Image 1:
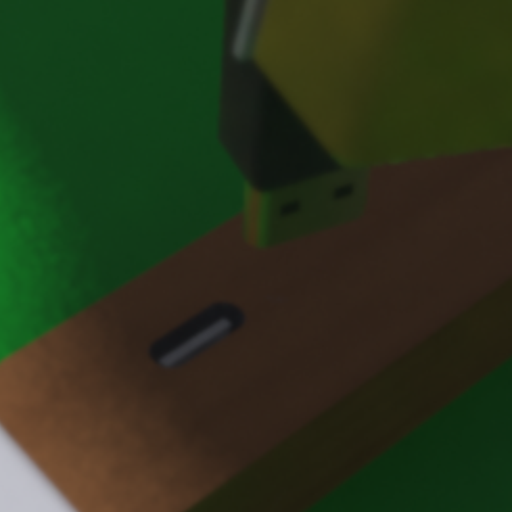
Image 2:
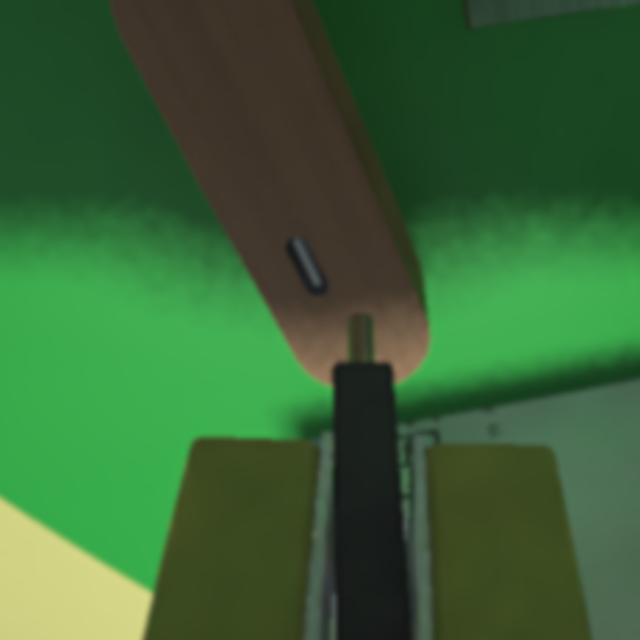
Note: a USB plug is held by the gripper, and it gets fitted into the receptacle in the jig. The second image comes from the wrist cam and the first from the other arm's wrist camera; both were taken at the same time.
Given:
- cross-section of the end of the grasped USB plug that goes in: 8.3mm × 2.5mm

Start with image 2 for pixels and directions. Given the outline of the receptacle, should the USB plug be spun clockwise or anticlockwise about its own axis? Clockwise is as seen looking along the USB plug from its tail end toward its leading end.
Anticlockwise
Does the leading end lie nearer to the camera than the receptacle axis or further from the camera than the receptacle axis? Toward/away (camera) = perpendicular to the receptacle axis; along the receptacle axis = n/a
Nearer
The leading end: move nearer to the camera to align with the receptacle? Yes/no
No
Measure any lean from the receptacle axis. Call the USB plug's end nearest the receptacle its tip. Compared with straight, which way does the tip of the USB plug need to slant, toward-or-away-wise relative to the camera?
Away from the camera
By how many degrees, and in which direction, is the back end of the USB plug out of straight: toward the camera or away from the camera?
7.2°, away from the camera
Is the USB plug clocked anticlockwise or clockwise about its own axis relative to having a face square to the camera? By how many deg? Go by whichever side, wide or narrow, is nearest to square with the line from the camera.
2.1° clockwise
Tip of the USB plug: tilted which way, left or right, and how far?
1.5° to the left
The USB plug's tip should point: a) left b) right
b
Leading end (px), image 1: (303,222)
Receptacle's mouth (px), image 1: (197,334)
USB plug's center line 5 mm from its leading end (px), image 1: (309,167)
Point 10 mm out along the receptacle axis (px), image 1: (217,232)
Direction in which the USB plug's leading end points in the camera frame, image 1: [0.09, 0.71, 0.70]
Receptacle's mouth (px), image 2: (307,267)
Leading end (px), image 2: (359,340)
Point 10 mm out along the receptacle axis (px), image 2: (303,322)
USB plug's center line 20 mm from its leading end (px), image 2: (366,515)
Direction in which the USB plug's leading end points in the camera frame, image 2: [-0.05, -0.72, 0.69]
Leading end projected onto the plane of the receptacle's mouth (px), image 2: (359,250)
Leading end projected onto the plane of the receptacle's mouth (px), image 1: (265,386)
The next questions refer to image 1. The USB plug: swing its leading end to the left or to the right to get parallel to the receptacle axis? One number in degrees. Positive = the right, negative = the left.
-5.2
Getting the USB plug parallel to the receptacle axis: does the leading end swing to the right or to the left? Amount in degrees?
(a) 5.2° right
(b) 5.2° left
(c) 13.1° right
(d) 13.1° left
b
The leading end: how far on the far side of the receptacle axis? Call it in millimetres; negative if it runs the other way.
-3
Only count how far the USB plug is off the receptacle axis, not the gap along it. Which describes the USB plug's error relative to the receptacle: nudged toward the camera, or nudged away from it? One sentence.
It's nudged toward the camera.
